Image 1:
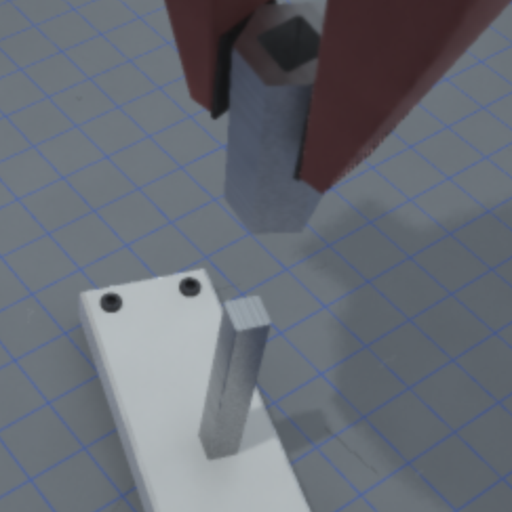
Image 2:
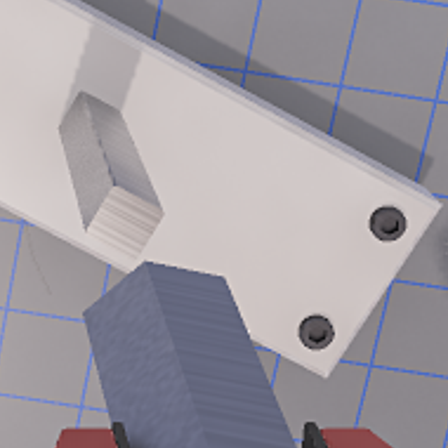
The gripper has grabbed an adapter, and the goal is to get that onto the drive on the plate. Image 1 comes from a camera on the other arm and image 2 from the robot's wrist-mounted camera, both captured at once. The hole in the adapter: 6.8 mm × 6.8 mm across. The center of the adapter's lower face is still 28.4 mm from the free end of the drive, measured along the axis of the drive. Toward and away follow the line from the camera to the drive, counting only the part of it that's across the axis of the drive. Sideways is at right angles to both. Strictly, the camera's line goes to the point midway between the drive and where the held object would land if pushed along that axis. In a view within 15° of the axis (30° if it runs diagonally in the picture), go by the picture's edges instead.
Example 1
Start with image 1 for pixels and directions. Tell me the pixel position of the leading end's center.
(273, 197)
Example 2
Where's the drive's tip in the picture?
(247, 312)
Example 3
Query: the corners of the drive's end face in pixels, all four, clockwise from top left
(223, 301), (258, 294), (272, 323), (236, 331)
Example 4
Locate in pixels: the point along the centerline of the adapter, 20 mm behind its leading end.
(283, 118)
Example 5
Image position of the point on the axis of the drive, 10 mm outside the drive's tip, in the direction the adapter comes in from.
(256, 275)
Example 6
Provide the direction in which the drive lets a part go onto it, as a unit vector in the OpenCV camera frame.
[-0.01, 0.62, 0.78]
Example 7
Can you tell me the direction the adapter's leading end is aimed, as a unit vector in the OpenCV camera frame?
[0.09, 0.46, 0.88]
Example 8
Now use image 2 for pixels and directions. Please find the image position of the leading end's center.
(160, 326)
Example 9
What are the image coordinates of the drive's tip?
(124, 223)
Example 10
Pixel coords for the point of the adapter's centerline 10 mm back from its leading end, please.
(183, 395)
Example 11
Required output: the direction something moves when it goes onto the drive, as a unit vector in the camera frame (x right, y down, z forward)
[0.04, -0.24, 0.97]
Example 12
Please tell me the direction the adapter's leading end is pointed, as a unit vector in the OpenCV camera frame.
[-0.03, -0.43, 0.90]
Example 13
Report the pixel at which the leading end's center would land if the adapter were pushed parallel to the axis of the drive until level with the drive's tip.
(125, 223)
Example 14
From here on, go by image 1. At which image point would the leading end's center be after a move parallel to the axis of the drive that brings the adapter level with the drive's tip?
(247, 313)
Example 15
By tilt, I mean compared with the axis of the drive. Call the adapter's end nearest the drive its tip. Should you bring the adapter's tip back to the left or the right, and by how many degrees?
The left, 3°
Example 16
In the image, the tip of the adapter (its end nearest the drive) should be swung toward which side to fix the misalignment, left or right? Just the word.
left
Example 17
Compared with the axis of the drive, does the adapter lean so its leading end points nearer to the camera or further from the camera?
Further
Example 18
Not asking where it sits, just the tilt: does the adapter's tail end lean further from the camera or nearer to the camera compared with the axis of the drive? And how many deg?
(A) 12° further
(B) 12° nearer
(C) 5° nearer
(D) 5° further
B
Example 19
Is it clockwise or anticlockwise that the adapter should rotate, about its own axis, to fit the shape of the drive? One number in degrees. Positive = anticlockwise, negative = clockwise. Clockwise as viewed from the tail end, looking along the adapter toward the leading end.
-14
